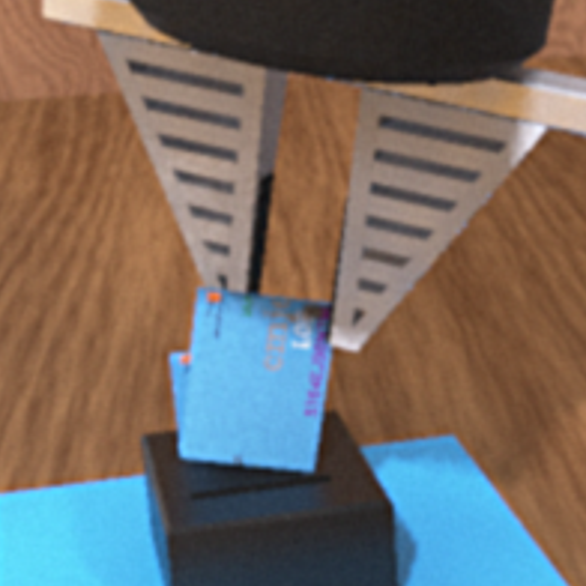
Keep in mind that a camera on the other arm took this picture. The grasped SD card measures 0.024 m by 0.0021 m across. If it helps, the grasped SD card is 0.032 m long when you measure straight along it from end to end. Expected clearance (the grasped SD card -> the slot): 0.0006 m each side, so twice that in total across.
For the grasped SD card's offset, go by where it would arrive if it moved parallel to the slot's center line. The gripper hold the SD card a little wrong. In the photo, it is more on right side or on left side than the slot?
Left side
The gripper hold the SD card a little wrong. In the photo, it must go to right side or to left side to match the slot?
Right side
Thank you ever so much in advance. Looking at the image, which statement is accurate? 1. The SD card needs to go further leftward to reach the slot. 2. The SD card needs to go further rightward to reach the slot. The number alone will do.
2
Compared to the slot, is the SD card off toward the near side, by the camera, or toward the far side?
Toward the far side, 6.1 mm.
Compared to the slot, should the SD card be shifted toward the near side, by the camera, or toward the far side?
Toward the near side, 6.1 mm.
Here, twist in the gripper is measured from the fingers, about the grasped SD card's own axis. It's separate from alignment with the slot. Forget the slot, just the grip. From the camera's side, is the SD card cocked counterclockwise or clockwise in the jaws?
counterclockwise
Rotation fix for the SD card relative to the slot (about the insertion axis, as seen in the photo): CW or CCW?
CCW
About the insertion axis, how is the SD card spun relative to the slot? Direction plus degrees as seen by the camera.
CW 9°
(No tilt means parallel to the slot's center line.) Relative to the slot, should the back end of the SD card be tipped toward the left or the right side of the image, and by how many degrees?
Toward the left side, 11 degrees
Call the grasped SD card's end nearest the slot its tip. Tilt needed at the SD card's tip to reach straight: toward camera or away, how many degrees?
Toward, 5°
